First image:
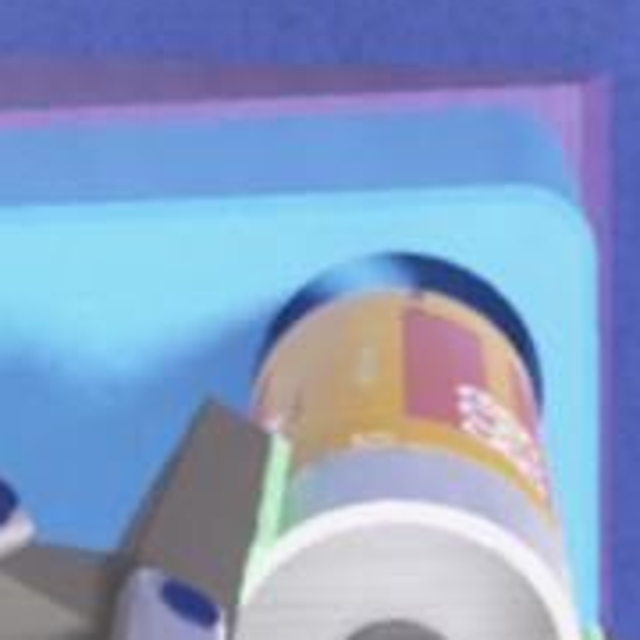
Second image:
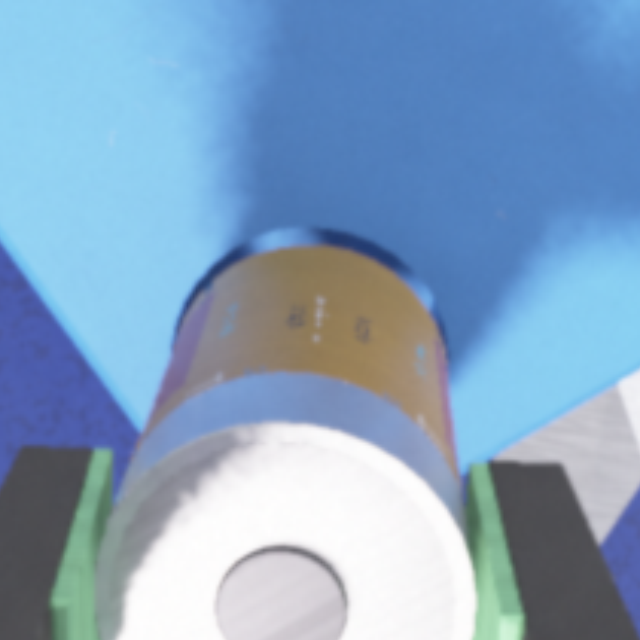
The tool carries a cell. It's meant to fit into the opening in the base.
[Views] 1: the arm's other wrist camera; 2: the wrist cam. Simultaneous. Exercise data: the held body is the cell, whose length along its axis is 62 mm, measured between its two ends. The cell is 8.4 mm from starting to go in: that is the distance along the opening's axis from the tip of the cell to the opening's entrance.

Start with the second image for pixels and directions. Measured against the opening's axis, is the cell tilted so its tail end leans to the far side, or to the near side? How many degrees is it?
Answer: Near side, 1.3°

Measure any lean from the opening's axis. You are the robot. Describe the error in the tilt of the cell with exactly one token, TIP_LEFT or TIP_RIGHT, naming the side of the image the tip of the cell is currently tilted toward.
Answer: TIP_RIGHT

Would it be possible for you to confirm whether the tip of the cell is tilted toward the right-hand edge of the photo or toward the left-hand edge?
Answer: It is tilted toward the right-hand edge.

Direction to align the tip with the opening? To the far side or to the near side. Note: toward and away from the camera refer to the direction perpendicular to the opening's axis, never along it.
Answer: Far side

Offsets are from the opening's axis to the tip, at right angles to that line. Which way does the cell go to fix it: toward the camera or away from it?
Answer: Away from the camera, 1.1 mm.
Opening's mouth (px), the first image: [398, 394]
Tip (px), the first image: [392, 424]
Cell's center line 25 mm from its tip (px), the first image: [394, 511]
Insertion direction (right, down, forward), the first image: [0.01, -0.41, 0.91]
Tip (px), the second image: [308, 376]
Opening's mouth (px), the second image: [309, 361]
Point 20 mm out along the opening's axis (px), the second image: [307, 420]
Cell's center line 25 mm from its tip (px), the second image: [299, 452]
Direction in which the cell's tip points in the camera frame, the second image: [0.09, -0.28, 0.96]
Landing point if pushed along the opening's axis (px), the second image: [309, 353]
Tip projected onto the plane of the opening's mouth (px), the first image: [393, 401]
